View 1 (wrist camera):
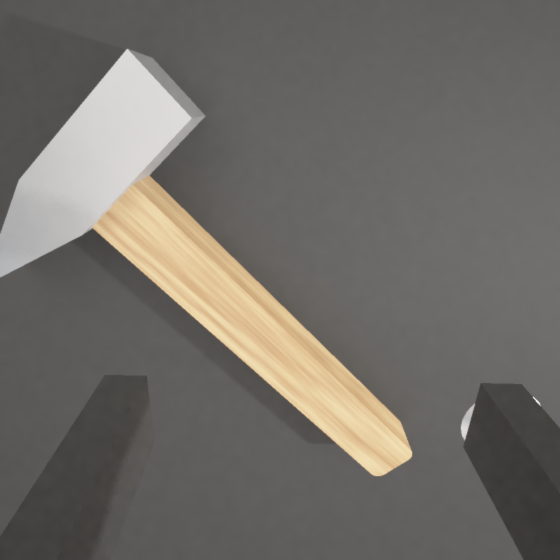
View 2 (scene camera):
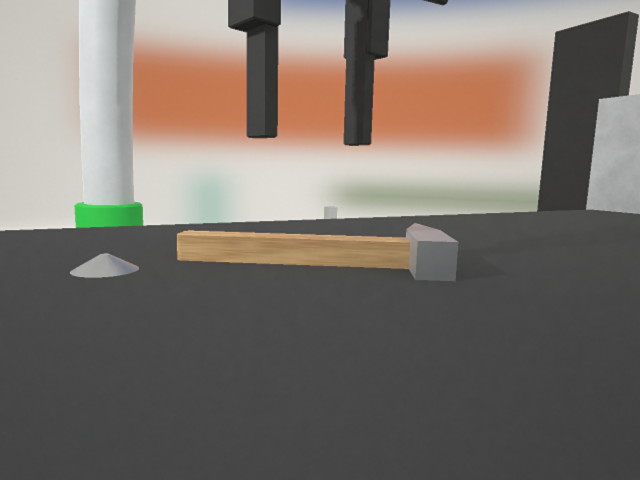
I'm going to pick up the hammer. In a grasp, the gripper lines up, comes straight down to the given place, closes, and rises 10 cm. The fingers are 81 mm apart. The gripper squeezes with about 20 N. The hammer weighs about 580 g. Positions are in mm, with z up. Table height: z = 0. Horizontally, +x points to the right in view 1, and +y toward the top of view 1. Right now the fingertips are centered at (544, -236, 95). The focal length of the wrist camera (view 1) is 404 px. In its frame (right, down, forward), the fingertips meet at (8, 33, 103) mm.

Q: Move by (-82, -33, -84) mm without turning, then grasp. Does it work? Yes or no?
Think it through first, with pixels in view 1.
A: Open fingertips: (40, 340) and (210, 344)
Their height above the table: 11 mm
Way in: a finger hits the hammer at (226, 338).
Answer: No
